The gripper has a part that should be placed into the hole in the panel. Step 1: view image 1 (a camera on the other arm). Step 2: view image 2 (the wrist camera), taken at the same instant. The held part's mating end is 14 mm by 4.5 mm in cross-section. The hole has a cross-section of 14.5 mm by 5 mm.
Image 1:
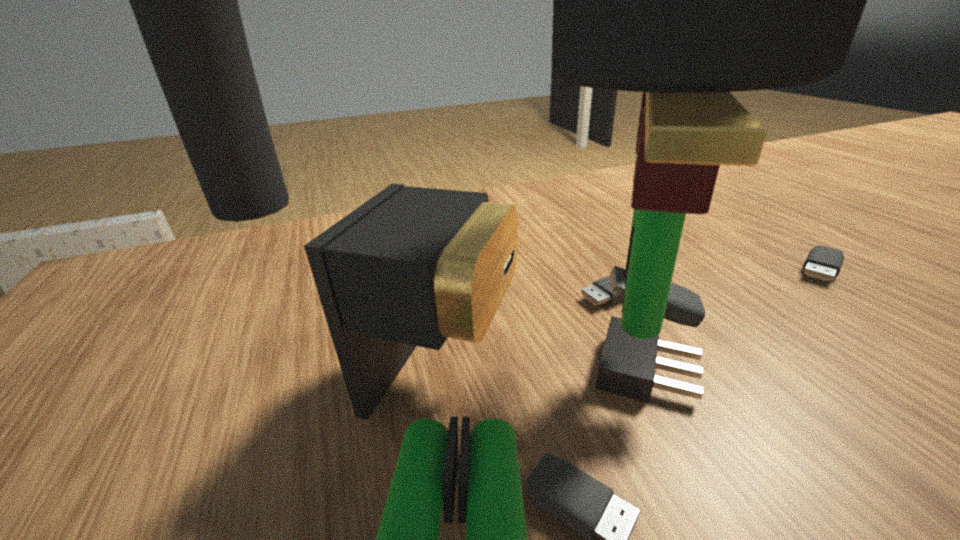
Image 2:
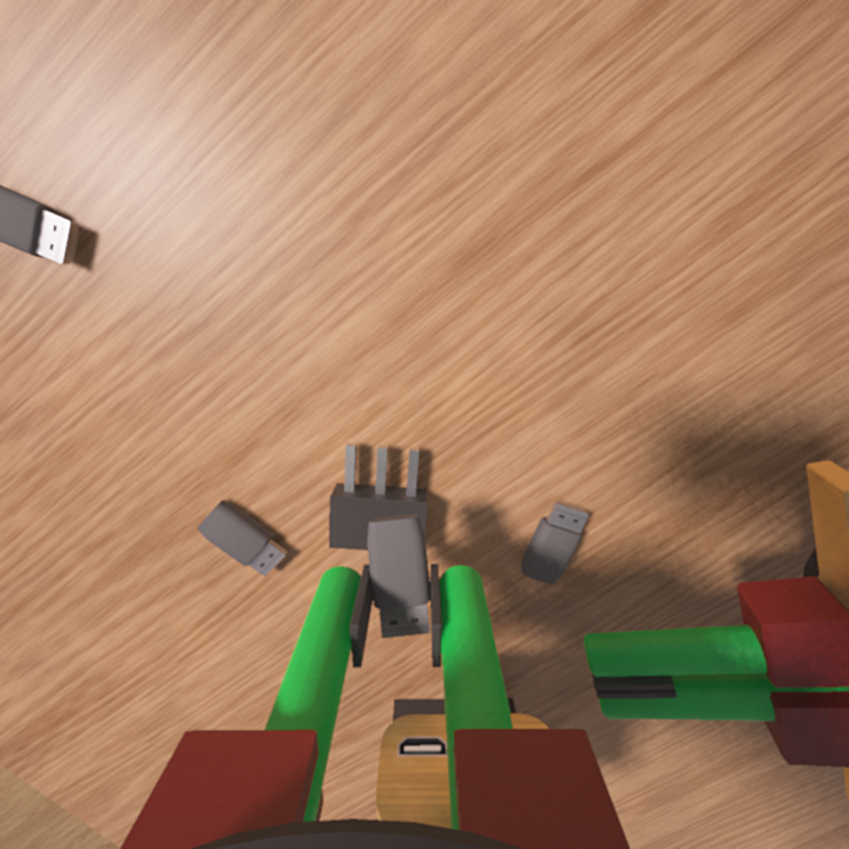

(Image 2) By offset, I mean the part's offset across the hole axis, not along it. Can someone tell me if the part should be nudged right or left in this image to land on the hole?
It should be nudged right.

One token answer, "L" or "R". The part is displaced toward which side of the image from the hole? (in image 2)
L
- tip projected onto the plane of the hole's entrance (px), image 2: (408, 733)
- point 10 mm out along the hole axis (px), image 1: (534, 266)
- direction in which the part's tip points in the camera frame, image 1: [-0.94, -0.35, 0.01]

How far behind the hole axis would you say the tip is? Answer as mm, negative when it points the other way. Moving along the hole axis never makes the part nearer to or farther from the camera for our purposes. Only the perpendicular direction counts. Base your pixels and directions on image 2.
4.2
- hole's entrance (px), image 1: (509, 263)
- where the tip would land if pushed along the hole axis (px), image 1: (512, 266)
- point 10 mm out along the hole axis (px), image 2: (422, 721)
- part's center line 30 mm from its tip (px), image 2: (395, 530)
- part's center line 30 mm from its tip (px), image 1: (686, 307)
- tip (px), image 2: (406, 633)

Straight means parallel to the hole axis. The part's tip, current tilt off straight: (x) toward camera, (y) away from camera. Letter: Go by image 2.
x

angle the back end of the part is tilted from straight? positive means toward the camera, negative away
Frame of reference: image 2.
-19°
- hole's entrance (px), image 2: (422, 746)
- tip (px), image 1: (612, 279)

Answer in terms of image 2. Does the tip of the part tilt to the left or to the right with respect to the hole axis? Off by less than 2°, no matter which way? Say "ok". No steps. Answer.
right

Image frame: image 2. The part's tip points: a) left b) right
b
